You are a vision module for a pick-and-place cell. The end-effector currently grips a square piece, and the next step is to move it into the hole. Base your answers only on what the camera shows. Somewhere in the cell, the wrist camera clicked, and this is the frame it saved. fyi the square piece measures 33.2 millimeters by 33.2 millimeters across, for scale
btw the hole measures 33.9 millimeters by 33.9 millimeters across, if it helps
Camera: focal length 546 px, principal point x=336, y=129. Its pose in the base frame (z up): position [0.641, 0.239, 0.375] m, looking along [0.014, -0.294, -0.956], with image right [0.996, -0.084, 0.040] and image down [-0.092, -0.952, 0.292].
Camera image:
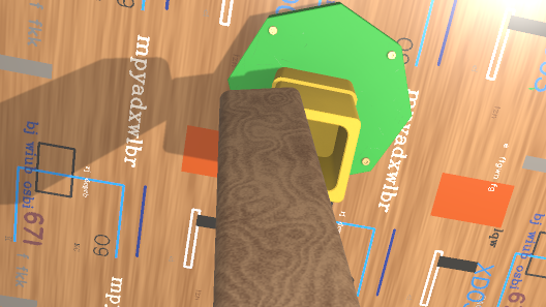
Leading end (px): x=261, y=124
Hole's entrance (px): x=307, y=154
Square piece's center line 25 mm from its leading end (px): x=265, y=154
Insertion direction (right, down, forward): [-0.04, -0.29, 0.96]
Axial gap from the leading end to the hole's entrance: 22.3 mm
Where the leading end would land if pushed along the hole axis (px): x=266, y=111
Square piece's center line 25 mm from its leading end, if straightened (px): x=255, y=143
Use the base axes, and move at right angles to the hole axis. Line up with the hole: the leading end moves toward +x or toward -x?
+x
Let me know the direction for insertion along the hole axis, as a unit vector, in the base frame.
[0.00, 0.00, -1.00]
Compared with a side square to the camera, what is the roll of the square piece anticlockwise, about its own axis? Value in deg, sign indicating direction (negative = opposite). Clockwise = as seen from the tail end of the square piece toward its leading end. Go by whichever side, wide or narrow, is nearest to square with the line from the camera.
-4
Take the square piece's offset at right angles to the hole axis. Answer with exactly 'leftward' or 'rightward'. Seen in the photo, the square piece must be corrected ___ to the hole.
rightward
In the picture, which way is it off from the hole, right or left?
left
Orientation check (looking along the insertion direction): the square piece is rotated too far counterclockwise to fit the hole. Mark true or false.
True
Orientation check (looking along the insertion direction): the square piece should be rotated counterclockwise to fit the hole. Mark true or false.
False
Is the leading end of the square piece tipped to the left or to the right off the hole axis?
Left
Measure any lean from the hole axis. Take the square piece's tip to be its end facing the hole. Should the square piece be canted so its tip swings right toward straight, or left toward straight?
Right
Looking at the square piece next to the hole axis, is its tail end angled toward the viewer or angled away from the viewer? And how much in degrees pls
9 deg away
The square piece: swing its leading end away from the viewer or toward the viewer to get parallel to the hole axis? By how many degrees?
9 deg away
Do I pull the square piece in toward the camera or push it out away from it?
Push it out away from the camera, 18.3 mm.
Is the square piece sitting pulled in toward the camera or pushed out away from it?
Pulled in toward the camera, 18.3 mm.
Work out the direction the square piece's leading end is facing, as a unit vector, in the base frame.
[-0.12, 0.20, -0.97]
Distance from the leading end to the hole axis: 28.7 mm
